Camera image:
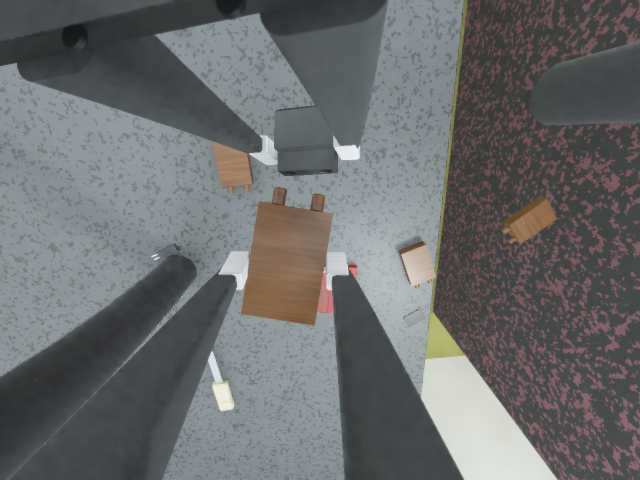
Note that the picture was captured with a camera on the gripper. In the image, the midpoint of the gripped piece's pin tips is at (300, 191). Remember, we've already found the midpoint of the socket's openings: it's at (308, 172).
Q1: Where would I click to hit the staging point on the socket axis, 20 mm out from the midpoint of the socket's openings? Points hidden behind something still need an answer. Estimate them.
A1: (307, 209)
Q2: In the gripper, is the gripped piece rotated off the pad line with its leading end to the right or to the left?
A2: right
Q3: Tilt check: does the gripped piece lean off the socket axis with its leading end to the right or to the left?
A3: right
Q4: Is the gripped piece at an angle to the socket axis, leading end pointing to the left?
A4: no
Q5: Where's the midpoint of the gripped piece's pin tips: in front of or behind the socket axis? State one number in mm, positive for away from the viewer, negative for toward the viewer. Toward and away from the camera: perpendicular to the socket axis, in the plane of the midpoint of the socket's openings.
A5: -7
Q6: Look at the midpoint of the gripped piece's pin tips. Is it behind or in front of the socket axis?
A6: in front
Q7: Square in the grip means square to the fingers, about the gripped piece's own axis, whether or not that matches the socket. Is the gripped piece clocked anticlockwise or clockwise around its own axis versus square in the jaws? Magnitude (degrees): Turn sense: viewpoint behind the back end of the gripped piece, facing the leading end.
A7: 0 deg
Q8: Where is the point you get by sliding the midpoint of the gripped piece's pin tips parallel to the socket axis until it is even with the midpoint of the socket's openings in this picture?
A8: (300, 168)
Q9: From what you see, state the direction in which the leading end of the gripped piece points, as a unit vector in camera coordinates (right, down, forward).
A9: [0.16, -0.99, -0.02]
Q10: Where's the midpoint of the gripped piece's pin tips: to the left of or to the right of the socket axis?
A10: left
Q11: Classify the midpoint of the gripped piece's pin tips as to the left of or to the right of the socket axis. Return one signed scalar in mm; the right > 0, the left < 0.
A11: -4
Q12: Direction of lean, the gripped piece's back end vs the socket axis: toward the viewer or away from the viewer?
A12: away
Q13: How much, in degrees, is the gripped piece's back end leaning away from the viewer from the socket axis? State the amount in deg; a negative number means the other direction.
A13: 3
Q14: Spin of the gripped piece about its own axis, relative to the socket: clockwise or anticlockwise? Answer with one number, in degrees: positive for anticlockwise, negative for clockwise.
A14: -15
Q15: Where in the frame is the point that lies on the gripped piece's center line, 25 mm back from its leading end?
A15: (292, 239)
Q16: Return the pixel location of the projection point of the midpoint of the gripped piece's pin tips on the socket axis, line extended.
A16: (307, 193)
